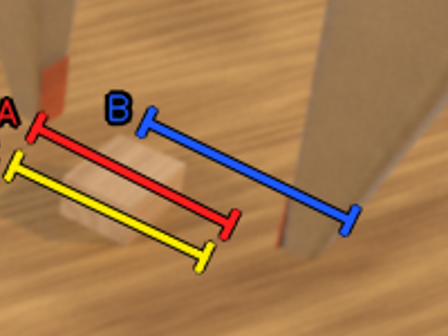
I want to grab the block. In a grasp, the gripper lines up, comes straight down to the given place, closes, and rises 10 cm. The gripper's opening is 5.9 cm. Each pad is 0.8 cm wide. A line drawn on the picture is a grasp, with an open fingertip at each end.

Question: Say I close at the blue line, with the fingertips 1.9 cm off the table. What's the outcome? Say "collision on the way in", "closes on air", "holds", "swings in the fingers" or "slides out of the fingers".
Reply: closes on air
